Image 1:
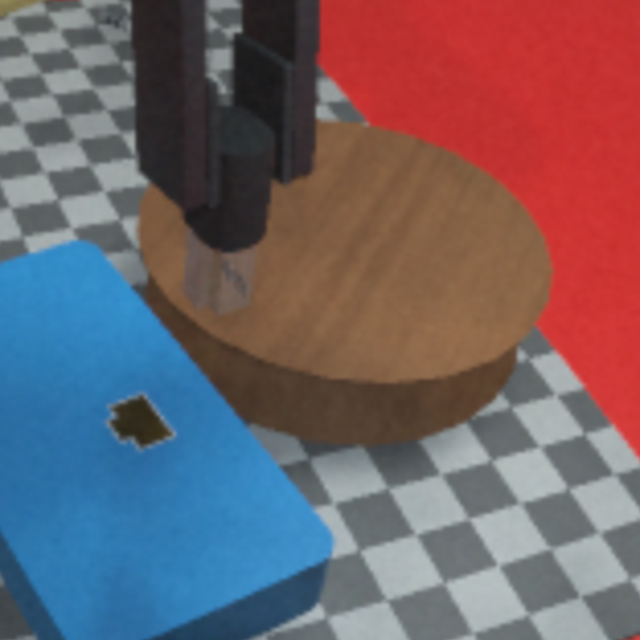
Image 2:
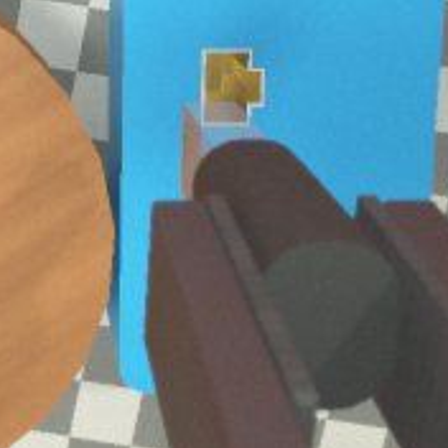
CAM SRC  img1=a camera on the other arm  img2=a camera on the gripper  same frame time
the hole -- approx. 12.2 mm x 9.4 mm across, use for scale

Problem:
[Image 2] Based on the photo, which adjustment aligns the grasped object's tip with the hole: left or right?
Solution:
right

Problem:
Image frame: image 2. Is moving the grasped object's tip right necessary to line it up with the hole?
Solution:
yes

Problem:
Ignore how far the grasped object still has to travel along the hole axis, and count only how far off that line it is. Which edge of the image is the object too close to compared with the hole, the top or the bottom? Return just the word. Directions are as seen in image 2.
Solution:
top

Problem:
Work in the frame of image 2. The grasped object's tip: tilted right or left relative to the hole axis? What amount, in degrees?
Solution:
0°

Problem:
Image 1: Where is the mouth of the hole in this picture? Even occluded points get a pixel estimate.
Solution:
(141, 421)

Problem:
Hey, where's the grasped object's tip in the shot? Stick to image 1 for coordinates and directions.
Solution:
(216, 292)

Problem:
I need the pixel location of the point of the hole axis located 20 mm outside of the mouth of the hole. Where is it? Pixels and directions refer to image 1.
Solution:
(145, 346)

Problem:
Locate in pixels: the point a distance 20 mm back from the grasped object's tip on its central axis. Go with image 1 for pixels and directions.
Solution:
(225, 202)

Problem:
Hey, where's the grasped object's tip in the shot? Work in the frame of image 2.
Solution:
(207, 145)

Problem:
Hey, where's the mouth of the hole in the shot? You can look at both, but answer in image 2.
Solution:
(226, 87)

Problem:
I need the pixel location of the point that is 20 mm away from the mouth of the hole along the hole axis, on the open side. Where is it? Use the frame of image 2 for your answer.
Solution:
(268, 136)

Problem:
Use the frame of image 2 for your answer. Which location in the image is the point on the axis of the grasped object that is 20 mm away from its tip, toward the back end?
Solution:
(262, 230)

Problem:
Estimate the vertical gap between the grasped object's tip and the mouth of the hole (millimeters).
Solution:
31 mm

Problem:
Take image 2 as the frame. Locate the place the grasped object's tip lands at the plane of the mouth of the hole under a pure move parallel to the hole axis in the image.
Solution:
(155, 66)

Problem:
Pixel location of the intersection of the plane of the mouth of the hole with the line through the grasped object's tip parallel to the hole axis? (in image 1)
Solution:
(204, 413)

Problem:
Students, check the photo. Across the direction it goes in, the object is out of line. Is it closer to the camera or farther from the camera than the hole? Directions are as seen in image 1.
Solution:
Farther

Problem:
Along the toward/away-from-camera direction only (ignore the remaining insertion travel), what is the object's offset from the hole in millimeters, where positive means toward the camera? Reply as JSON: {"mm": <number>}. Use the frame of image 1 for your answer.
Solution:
{"mm": -3}
